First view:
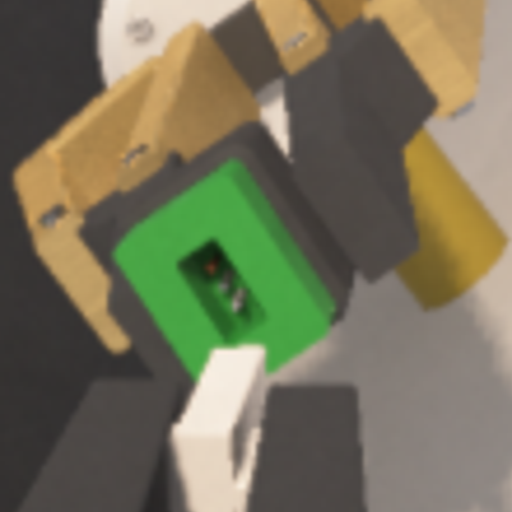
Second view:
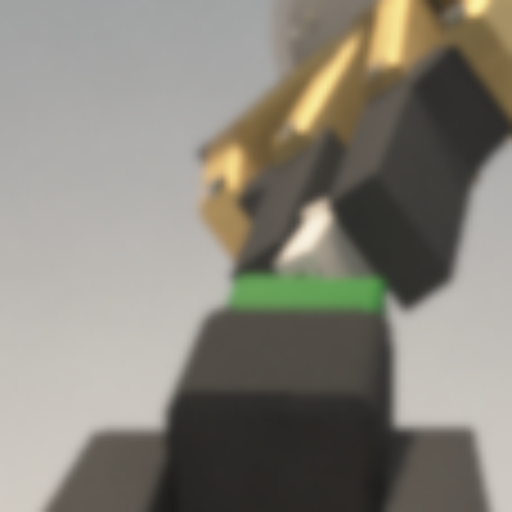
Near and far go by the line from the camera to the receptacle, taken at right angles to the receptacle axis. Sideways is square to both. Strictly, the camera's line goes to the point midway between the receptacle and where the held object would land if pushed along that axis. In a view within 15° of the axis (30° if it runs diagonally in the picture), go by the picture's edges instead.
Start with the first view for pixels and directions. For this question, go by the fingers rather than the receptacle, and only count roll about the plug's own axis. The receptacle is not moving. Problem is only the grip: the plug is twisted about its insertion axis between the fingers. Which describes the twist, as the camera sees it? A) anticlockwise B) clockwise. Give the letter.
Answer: A
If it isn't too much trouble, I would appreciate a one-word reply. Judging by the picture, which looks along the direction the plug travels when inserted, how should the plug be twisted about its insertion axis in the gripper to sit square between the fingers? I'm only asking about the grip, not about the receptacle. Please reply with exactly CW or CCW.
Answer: CW
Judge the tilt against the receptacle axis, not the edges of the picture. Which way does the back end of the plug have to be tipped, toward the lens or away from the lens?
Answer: Toward the lens
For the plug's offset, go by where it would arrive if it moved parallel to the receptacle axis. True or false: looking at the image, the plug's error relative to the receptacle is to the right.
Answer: True
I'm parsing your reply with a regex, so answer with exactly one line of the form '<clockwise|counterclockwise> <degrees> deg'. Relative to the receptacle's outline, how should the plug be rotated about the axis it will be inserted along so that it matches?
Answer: counterclockwise 31 deg
